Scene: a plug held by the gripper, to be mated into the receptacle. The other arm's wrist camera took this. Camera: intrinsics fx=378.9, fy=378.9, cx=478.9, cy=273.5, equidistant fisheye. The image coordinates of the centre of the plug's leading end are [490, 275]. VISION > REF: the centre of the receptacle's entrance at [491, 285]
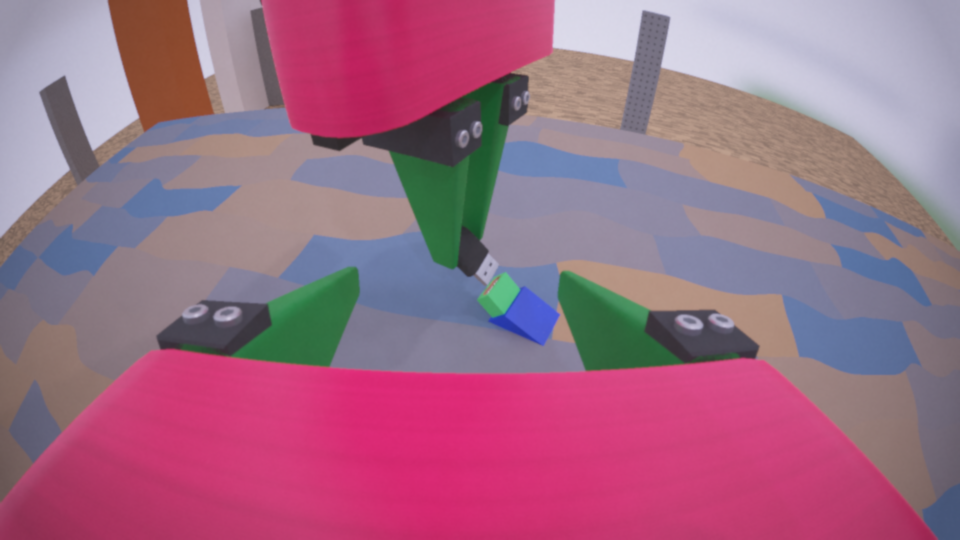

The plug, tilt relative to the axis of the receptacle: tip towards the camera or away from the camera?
Away
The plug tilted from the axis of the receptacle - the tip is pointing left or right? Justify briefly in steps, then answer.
Tip at [490, 275]
20 mm back along its center line: [463, 248]
If it were straight, that would be at [465, 245]
The difference has a component of 3.2 px left
At about 2.07 px/mm, that's 3.2 / 2.07 = 1.5 mm
Its tail end leans asin(1.5 / 20) = 4° that way, so its tip points right
=> Right
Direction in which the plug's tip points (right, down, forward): [0.67, 0.66, 0.34]
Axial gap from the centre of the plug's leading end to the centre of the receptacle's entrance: 5.0 mm
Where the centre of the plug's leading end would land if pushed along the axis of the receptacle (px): [497, 283]
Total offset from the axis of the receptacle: 4.8 mm
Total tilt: 8°
